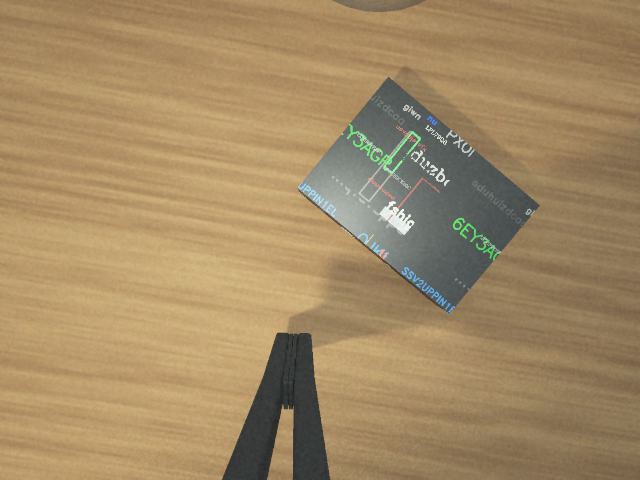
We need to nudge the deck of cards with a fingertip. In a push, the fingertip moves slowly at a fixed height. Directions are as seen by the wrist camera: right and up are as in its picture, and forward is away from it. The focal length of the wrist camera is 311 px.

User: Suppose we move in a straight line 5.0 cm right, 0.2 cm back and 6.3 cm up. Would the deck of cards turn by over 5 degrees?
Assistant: No.

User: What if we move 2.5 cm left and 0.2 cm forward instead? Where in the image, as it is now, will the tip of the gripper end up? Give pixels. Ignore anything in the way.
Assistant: (246, 343)
